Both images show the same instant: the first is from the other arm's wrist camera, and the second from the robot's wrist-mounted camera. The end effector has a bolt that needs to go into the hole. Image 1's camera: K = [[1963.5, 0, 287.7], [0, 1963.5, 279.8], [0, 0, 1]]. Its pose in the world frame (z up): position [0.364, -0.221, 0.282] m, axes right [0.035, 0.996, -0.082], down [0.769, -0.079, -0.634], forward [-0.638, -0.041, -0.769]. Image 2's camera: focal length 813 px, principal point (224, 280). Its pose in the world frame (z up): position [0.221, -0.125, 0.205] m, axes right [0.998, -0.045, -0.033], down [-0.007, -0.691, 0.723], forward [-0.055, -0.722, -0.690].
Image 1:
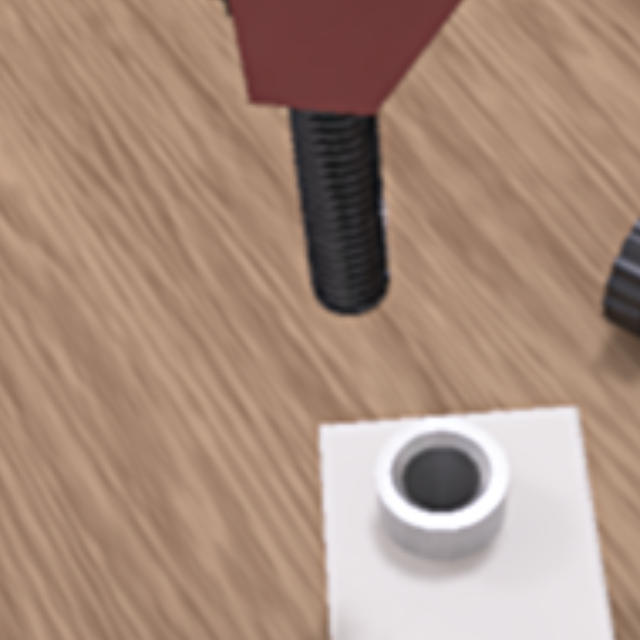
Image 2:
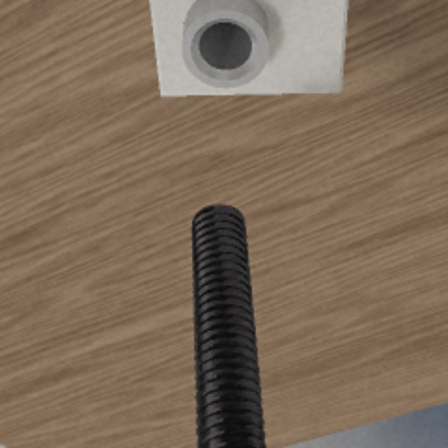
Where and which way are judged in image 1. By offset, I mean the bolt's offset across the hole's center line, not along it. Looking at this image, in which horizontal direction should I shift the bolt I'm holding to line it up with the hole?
To the right.
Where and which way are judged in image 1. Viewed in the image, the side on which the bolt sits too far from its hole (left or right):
Left
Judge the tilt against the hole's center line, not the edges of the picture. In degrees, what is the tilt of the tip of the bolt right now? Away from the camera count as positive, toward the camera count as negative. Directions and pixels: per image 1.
+4°
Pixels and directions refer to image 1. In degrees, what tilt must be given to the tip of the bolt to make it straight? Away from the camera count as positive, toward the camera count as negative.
-4°
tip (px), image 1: (350, 285)
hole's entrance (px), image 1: (441, 472)
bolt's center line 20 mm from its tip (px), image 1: (340, 186)
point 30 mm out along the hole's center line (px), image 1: (436, 339)
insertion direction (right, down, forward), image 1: [0.08, 0.63, 0.77]
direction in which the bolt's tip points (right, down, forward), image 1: [0.08, 0.57, 0.82]
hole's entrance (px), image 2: (225, 50)
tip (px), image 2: (218, 222)
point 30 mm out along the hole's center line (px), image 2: (219, 138)
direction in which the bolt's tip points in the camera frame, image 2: [-0.05, -0.72, 0.69]
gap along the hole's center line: 41.6 mm
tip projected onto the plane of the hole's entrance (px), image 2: (225, 92)
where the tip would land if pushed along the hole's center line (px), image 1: (367, 475)
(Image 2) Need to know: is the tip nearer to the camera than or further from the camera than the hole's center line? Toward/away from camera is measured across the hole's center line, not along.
further
